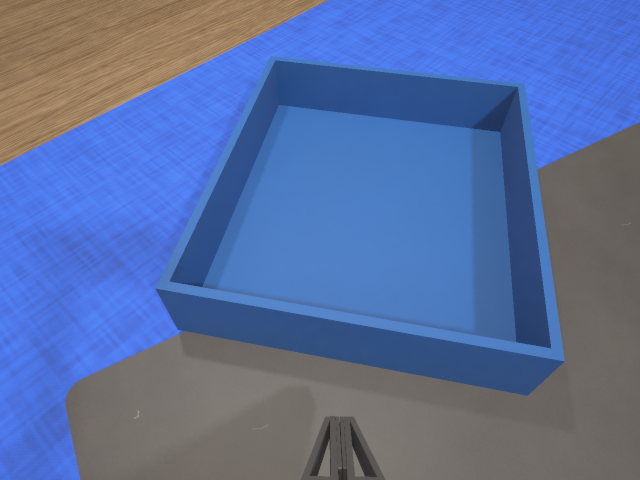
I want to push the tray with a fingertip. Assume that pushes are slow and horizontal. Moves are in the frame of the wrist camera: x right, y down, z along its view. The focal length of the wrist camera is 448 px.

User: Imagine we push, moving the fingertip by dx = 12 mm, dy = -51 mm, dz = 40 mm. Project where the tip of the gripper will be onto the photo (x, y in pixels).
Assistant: [364, 262]

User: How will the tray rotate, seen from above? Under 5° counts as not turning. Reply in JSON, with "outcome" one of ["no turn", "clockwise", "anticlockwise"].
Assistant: {"outcome": "no turn"}
